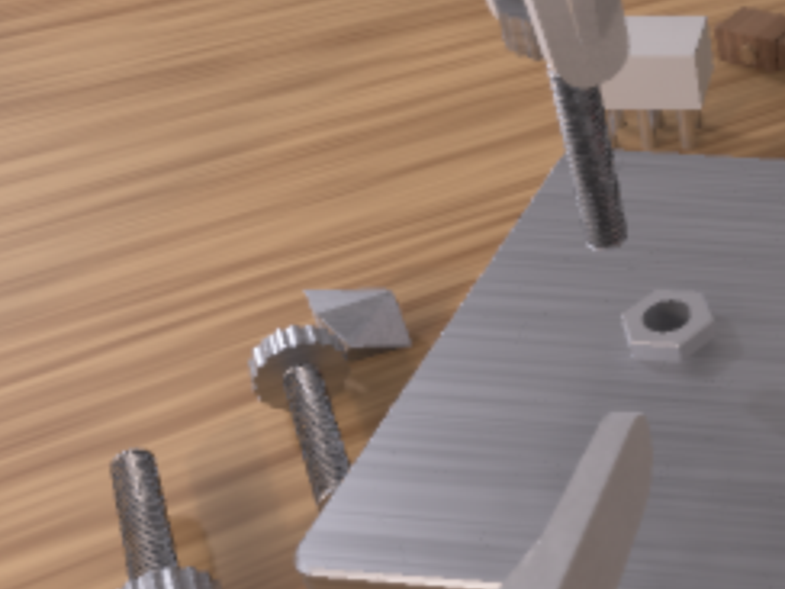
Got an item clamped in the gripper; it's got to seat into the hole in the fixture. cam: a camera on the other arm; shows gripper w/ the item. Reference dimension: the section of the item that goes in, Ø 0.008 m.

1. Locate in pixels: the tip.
[606, 239]

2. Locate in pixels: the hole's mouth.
[667, 315]

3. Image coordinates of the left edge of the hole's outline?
[642, 321]

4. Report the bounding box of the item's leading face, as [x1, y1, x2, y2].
[585, 226, 628, 251]

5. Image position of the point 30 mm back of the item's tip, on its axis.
[578, 99]

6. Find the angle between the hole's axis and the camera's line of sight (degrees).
50°

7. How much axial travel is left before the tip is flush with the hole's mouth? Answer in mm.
14.9 mm

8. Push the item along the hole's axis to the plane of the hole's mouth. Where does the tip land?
[619, 300]

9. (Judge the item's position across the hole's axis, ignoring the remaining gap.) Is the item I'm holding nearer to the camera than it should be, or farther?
It's farther than it should be.
